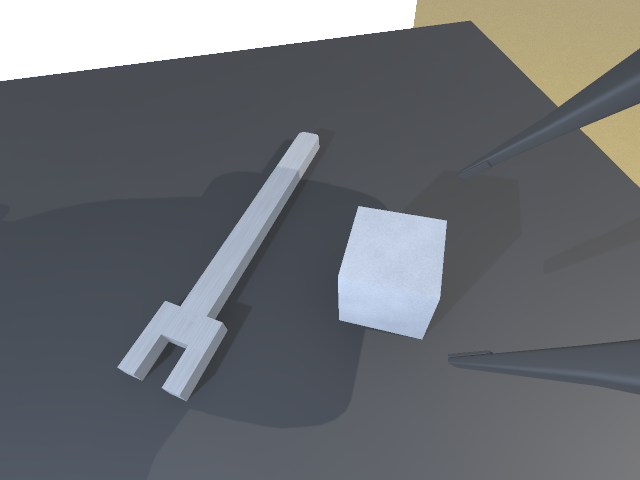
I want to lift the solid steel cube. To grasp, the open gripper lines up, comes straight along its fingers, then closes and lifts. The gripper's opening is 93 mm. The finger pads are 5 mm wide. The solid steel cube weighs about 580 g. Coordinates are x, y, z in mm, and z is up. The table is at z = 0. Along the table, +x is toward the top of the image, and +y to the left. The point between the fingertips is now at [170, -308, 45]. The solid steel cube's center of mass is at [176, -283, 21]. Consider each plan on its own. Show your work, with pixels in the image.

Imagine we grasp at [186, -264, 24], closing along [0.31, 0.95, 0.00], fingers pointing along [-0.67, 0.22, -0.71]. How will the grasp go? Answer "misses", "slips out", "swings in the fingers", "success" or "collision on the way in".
Open fingertips: [267, 233] and [445, 275]
Their height above the table: 24 mm
Way in: clear.
The fingers overlap it by 25 mm from their tips.
Width at the pads: 43 mm
Once gripped, the pads press on it about 5° from head-on.
Weight: about 580 g
Center of mass: [390, 272]
The pads can hold that.
Answer: success

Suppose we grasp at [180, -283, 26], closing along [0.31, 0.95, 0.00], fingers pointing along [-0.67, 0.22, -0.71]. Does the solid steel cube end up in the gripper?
Open fingertips: [302, 240] and [491, 284]
Their height above the table: 26 mm
Way in: clear.
The fingers overlap it by 24 mm from their tips.
Width at the pads: 42 mm
Once gripped, the pads press on it head-on.
Weight: about 580 g
Center of mass: [390, 272]
The pads can hold that.
Answer: Yes

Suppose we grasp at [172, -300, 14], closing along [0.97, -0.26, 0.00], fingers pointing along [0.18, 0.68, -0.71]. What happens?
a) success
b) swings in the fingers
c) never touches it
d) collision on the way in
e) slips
Open fingertips: [414, 379] and [431, 217]
Their height above the table: 14 mm
Way in: clear.
The fingers overlap it by 8 mm from their tips.
Width at the pads: 41 mm
Once gripped, the pads press on it head-on.
Weight: about 580 g
Center of mass: [390, 272]
The pads can hold that.
Answer: a

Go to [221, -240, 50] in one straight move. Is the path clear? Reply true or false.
Path of the gripper's tip: [456, 251] to [300, 170]
Height above the table: 45 mm to 50 mm
Nothing is in the way.
Answer: true

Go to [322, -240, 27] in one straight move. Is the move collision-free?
Path of the gripper's tip: [456, 251] to [309, 101]
Height above the table: 45 mm to 27 mm
After 33 mm, a finger hits the solid steel cube at [409, 291].
Answer: No.

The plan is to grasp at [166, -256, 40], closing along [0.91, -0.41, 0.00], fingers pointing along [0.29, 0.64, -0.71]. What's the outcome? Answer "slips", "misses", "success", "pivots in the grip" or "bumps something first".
Open fingertips: [286, 369] and [371, 199]
Their height above the table: 40 mm
Way in: clear.
The fingers overlap it by 6 mm from their tips.
They meet a corner or a slope.
That's too steep for friction to hold.
Answer: slips
